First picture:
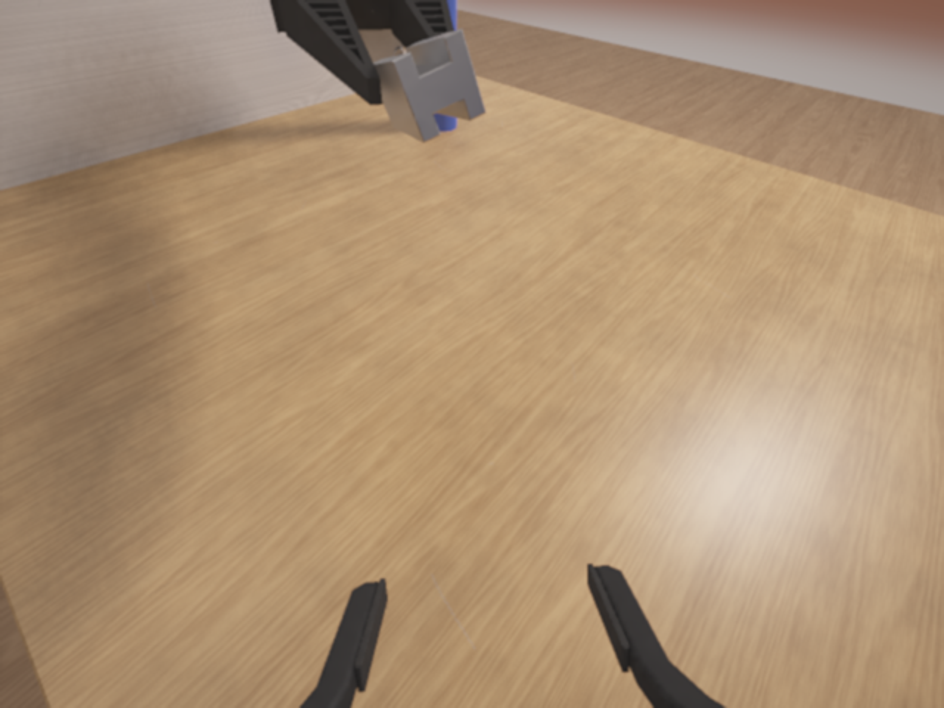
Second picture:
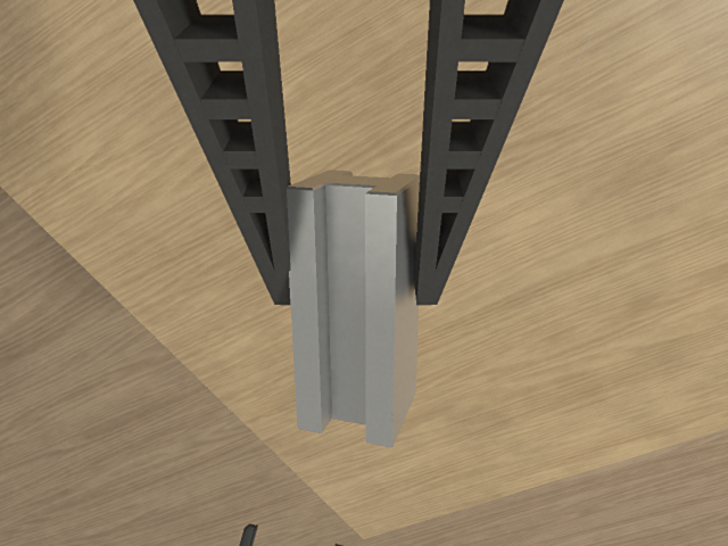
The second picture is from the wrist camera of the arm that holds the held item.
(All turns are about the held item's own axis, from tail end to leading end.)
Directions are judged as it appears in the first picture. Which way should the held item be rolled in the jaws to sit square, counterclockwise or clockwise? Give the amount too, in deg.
Clockwise, 18 degrees
